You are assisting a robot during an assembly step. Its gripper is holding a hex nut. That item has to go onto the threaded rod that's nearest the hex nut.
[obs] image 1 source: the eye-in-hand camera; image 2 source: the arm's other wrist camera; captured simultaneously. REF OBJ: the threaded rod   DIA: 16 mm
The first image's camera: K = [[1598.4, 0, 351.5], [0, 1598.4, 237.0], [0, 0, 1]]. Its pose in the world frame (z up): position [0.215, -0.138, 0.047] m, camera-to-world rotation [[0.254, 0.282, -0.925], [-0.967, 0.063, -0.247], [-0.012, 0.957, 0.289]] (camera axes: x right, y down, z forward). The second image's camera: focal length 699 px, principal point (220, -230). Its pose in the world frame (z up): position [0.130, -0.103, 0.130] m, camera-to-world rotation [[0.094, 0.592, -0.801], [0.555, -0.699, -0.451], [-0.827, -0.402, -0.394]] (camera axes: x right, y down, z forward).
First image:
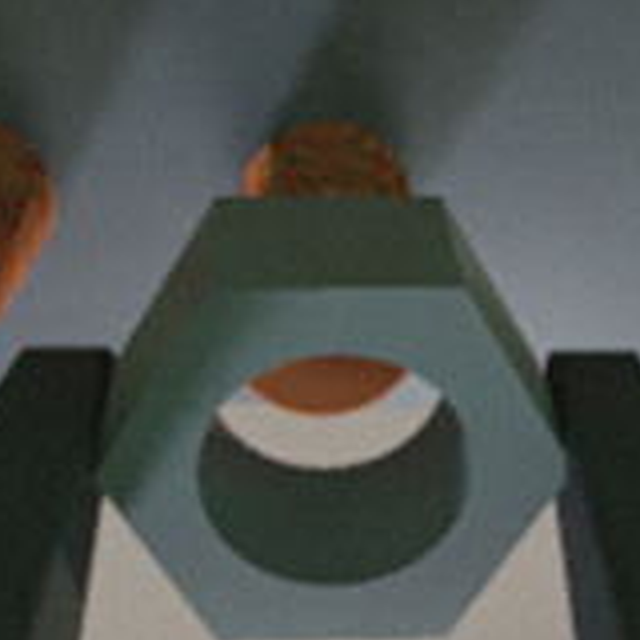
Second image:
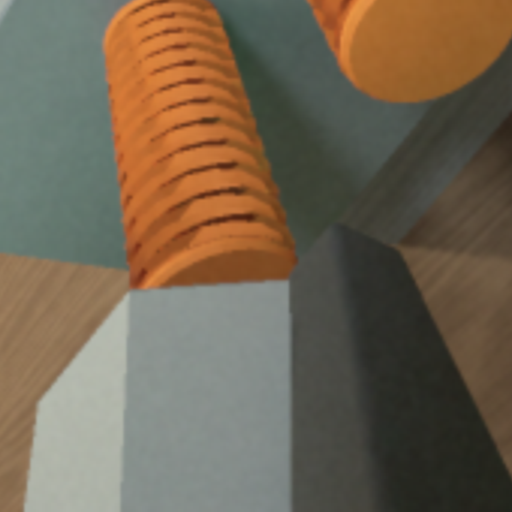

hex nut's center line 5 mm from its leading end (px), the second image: (230, 463)
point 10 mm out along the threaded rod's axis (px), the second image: (251, 445)
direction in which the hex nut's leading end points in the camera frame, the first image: [-0.05, -0.43, 0.90]
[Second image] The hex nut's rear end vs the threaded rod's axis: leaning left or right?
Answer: left
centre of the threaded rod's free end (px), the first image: (320, 321)
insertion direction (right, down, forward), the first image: [0.00, -0.29, 0.96]
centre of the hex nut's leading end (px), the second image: (224, 383)
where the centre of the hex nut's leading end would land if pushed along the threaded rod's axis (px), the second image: (209, 306)
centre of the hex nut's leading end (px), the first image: (326, 363)
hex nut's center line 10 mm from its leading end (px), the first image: (332, 442)
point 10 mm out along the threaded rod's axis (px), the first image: (318, 372)
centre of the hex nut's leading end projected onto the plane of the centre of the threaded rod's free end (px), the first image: (327, 334)
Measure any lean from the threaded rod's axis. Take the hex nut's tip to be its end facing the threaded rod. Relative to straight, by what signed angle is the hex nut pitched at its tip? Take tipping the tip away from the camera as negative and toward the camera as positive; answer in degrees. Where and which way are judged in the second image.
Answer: -3°
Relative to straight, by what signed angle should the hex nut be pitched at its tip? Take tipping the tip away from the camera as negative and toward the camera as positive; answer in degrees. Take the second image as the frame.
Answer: +3°
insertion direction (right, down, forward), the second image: [-0.23, -0.40, 0.89]
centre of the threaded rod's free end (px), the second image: (221, 304)
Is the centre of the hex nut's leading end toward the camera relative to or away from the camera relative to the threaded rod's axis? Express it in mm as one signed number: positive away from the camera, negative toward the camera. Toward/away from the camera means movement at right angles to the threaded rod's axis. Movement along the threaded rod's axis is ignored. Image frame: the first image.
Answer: +1.0
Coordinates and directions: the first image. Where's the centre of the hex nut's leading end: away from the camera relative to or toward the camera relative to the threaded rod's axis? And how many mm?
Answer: away, 1.0 mm
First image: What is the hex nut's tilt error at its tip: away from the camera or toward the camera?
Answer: The tip is off by 9° toward the camera.
